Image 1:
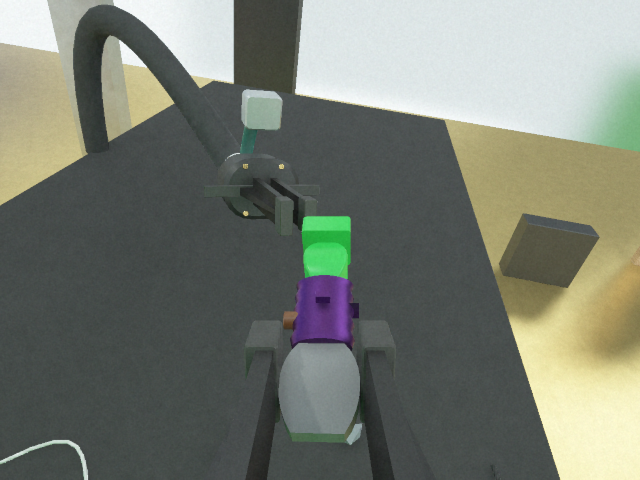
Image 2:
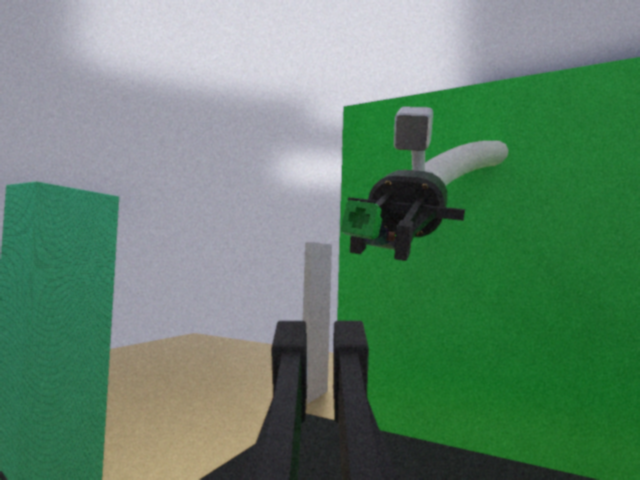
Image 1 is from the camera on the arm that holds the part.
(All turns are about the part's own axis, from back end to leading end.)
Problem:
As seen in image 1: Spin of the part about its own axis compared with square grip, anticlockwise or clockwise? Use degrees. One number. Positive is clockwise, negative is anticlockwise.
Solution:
-3
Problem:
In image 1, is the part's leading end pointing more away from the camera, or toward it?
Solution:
Away
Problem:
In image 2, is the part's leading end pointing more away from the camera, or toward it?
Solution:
Toward
